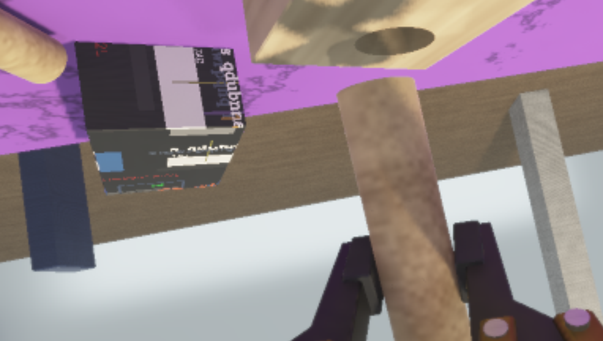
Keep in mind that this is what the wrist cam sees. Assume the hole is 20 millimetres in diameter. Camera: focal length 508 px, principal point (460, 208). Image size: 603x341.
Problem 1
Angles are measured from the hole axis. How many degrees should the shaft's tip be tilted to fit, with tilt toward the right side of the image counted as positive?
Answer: 5°
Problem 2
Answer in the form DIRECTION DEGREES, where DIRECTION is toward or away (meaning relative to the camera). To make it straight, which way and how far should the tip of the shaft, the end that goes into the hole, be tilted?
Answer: away 2
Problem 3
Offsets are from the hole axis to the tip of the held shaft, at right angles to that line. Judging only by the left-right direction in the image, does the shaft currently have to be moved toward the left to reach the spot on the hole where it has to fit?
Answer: No
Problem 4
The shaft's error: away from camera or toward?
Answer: Toward the camera.
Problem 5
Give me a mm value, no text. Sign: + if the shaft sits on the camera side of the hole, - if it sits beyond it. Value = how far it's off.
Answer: 2.7
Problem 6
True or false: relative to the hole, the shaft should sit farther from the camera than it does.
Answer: True
